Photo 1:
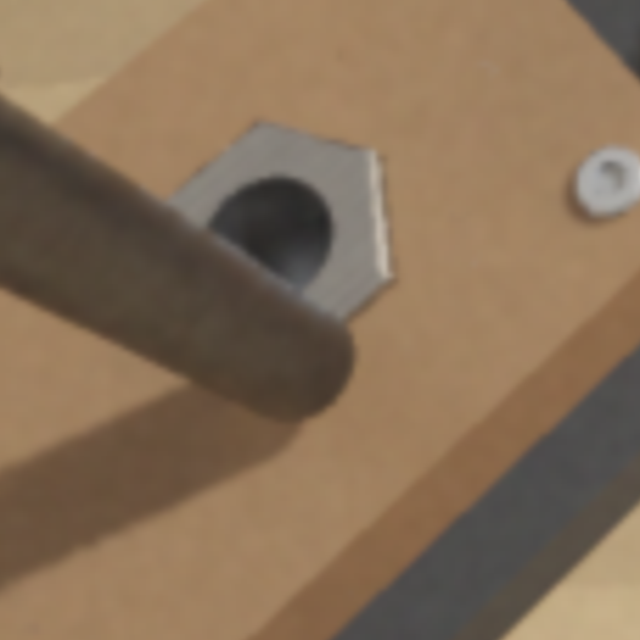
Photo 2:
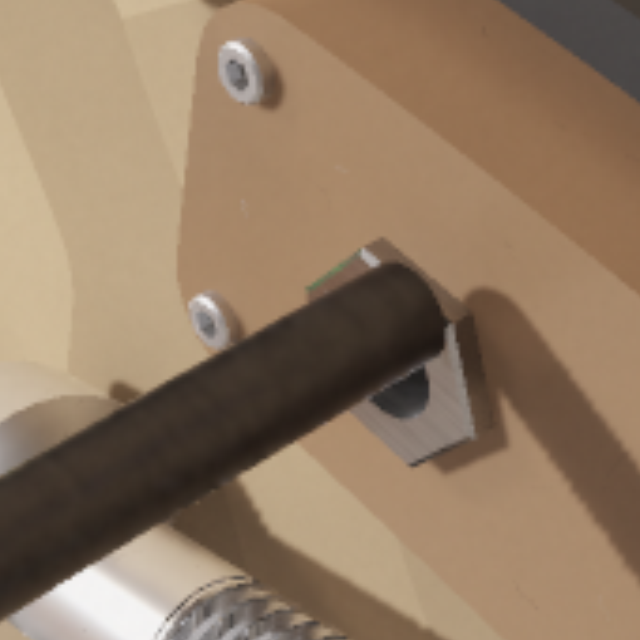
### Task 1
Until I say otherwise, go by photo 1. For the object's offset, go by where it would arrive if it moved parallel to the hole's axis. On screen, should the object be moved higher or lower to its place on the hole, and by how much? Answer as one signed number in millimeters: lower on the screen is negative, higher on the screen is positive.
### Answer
+7.8 mm
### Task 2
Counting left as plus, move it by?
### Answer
4.3 mm
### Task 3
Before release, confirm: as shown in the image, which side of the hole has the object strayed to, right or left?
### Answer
Right
